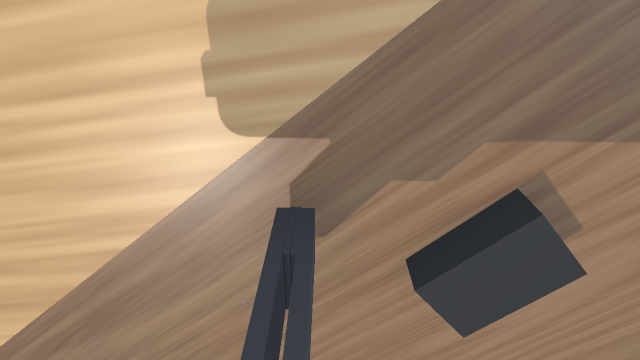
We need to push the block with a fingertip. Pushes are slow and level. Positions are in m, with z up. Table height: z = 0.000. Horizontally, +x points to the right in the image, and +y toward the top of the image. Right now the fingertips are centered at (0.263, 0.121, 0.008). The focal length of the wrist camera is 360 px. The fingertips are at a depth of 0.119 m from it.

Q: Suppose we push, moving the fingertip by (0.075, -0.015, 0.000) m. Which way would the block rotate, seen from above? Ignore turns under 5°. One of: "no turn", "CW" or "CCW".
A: CCW
